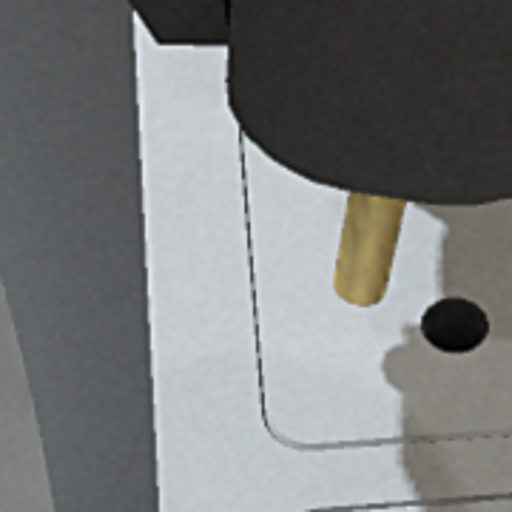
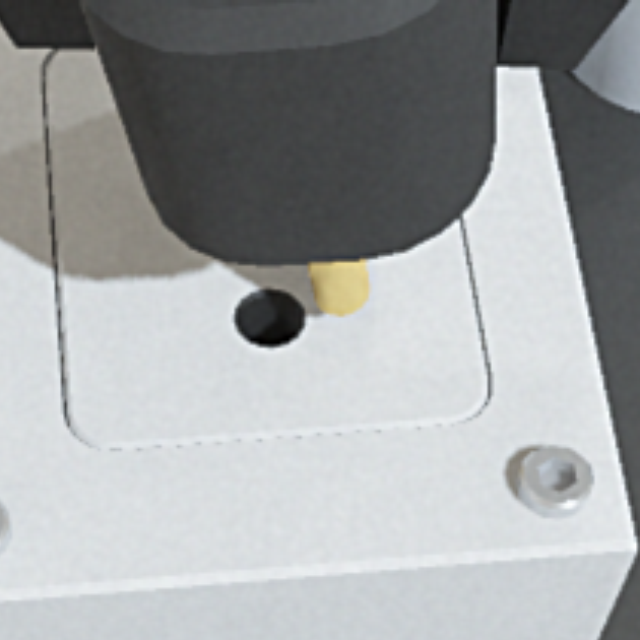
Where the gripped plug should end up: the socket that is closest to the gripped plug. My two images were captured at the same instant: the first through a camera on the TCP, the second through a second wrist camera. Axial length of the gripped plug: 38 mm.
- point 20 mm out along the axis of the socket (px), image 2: (259, 12)
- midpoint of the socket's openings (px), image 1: (441, 232)

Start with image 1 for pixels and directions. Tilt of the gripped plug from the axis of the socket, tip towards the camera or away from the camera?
towards
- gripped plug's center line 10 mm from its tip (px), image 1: (382, 103)
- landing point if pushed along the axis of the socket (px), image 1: (362, 235)
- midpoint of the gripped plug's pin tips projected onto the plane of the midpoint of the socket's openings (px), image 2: (341, 218)

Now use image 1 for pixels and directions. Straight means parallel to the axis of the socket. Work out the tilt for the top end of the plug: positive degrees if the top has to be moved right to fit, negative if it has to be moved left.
-9°

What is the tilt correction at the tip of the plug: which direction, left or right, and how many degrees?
Right, 9°
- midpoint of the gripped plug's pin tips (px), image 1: (362, 205)
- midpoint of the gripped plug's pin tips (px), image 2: (344, 185)
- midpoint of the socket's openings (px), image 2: (257, 220)
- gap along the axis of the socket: 3.5 mm
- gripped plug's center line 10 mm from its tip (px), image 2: (330, 98)

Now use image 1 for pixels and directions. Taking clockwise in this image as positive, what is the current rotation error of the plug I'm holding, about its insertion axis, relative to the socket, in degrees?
+8°

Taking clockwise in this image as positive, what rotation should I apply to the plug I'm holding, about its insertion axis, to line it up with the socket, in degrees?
-8°

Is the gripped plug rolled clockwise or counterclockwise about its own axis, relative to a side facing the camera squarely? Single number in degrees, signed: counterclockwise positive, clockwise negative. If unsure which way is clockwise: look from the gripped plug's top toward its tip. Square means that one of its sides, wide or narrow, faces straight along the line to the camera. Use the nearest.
6

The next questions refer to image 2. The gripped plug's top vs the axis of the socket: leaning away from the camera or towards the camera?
towards
